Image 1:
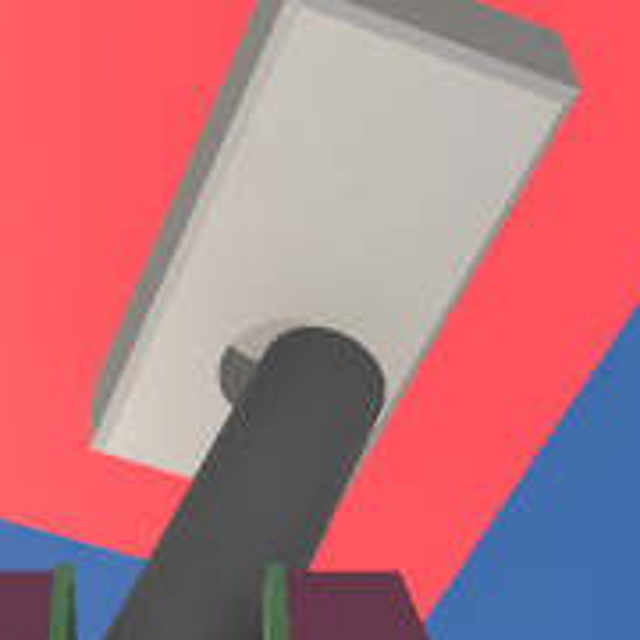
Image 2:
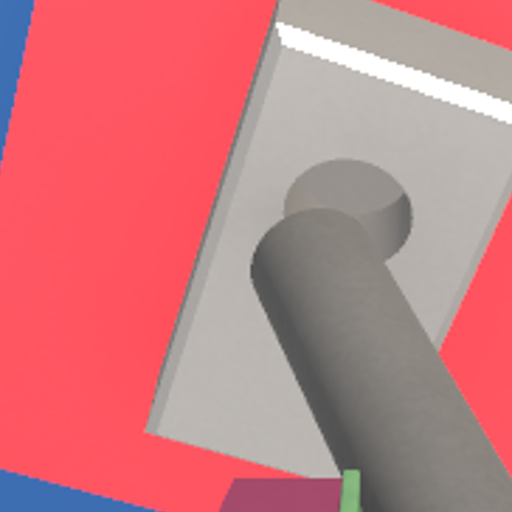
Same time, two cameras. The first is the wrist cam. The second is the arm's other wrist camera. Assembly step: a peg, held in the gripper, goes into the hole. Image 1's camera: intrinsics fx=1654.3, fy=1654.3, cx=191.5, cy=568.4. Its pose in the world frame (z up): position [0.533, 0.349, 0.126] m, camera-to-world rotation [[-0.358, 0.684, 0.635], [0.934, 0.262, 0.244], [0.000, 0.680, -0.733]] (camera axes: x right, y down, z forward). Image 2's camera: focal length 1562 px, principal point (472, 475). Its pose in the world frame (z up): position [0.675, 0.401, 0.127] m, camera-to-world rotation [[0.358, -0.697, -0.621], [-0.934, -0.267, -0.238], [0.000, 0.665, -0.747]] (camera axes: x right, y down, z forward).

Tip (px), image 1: (322, 381)
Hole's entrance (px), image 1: (284, 373)
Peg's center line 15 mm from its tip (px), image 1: (263, 499)
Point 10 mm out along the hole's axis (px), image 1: (289, 450)
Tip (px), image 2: (312, 264)
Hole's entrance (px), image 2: (348, 216)
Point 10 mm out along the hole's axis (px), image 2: (340, 284)
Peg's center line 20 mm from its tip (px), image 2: (386, 405)
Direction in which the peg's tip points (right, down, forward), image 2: [-0.35, -0.61, 0.71]
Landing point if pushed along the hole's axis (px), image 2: (315, 237)
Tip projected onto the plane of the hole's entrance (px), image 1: (320, 352)
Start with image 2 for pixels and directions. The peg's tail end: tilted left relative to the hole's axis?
No
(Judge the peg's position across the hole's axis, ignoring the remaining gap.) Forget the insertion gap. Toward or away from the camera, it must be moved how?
Toward the camera
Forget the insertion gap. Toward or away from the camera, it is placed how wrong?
Too far away from the camera
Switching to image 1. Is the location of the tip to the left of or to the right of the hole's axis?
Right
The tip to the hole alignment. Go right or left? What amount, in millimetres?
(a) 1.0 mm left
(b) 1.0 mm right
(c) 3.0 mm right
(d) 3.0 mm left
d
